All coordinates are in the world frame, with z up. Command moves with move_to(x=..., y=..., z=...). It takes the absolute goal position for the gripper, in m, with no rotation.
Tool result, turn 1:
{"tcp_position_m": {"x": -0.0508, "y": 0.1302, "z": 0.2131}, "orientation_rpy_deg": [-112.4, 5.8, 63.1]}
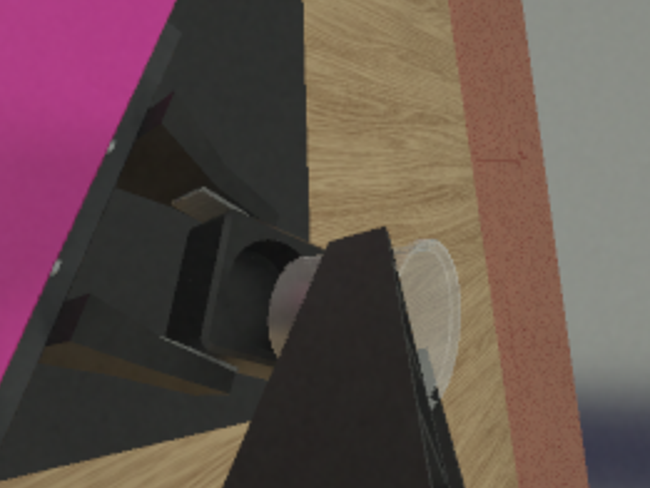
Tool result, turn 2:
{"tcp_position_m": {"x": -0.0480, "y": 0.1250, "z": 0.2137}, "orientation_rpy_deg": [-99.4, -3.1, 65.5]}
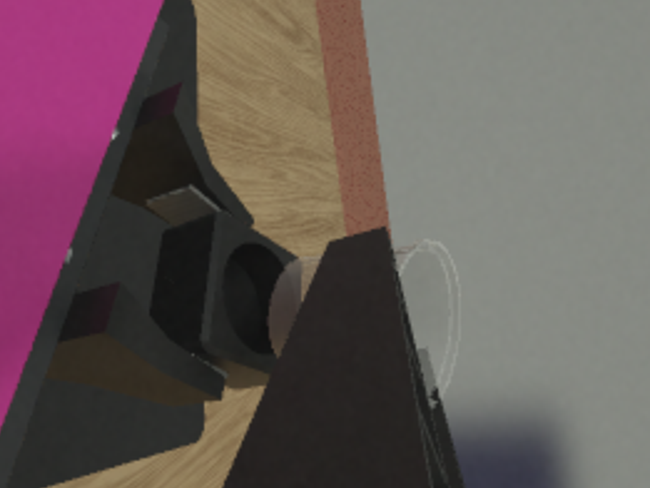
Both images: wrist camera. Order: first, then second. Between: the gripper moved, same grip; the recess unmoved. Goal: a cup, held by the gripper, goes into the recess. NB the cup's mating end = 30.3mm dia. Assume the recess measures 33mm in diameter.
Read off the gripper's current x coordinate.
-0.0480 m
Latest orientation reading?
[-99.4, -3.1, 65.5]
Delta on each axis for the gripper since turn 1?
{"x": 0.0028, "y": -0.0052, "z": 0.0006}
